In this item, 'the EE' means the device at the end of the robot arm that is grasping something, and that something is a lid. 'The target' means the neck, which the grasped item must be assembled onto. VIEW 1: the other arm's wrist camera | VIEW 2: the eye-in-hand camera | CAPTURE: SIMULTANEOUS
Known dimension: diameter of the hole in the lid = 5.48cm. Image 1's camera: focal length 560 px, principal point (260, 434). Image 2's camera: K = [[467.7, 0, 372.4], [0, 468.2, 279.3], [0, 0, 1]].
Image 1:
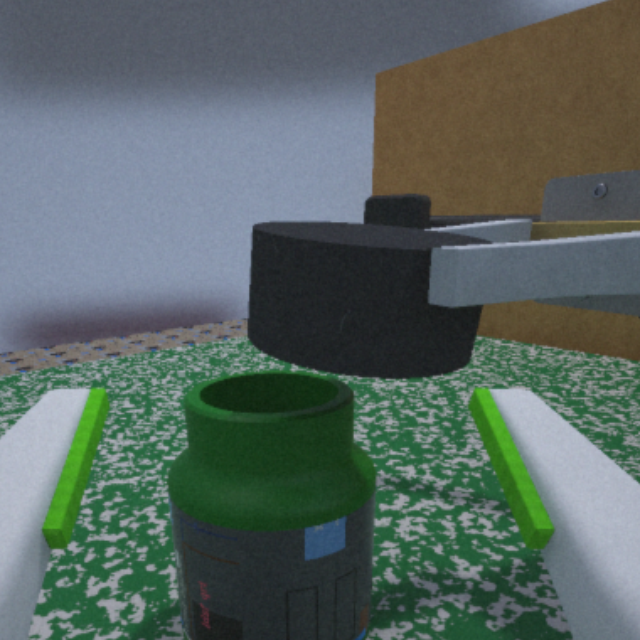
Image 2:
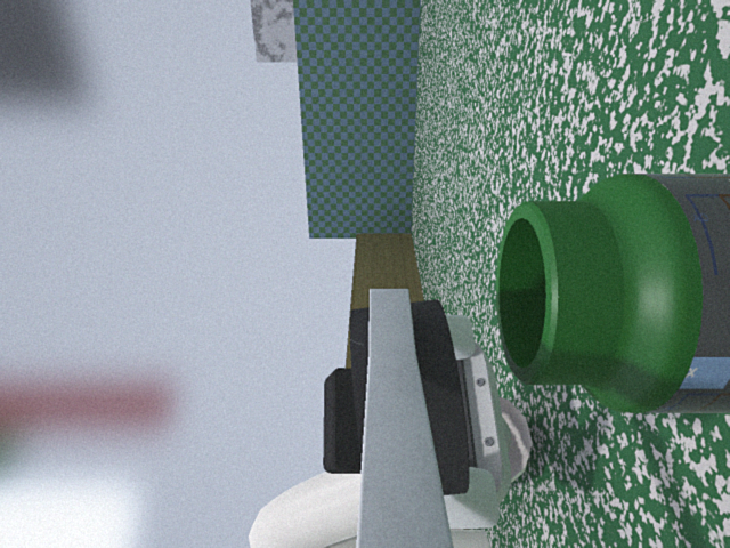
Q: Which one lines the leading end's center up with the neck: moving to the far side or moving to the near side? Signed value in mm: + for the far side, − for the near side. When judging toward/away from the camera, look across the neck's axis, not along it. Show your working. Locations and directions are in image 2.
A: Image 2: leading end at (449, 391), neck at (518, 292)
Image 1: leading end at (356, 341), neck at (268, 390)
Let g be the gap along the axis, d the offset away from image 2's camera, and s the offset downward in image 2
s ≈ 30.0 mm
In image 2 it looks 21.1 mm out along the axis: 0.95 g + 0.3 d - 0.03 s = 21.1
In image 1 it looks 12.4 mm out along the axis: 0.96 g - 0.27 d - 0.1 s = 12.4
Solving: g = 19.4 mm, d = 11.9 mm
So: -11.9
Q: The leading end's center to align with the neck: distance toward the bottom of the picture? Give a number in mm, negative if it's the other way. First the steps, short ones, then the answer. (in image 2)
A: Leading end at (449, 391), neck at (518, 292)
Gap along the axis ≈ 19.3 mm
Pushed straight on, it lands at (510, 391)
Its miss has a component of 99.0 px toward the bottom of the picture
Scale that way ≈ 3.3 px/mm
Offset = 99.0 / 3.3 = 30.0 mm
So: -30.0
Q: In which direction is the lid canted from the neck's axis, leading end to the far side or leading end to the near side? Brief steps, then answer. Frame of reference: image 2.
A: If it were straight, the lid would be seen about 81° from end-on
It's seen about 84° from end-on
Its rear end leans 84 - 81 = 3° to the far side, so its leading end points to the near side
So: Near side
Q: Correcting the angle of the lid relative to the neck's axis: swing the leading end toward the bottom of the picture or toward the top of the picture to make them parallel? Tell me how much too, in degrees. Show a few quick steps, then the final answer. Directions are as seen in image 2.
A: Leading end at (449, 391)
20 mm back along its center line: (386, 398)
If it were straight, that would be at (386, 391)
The difference has a component of 7.4 px toward the bottom of the picture
At about 3.25 px/mm, that's 7.4 / 3.25 = 2.3 mm
Its rear end leans asin(2.3 / 20) = 7° that way, so its leading end points toward the top of the picture
So: 7 deg down
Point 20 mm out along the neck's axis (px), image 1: (266, 327)
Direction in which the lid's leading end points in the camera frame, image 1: [-0.06, 0.90, 0.43]
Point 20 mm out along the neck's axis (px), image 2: (451, 292)
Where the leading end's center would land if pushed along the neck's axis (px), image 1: (354, 410)
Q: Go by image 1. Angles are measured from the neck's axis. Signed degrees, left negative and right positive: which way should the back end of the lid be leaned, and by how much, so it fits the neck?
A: -6°
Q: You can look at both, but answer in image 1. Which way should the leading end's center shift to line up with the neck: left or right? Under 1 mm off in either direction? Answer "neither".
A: Left
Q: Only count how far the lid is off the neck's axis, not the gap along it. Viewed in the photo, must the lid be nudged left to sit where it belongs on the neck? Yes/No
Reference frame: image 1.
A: Yes
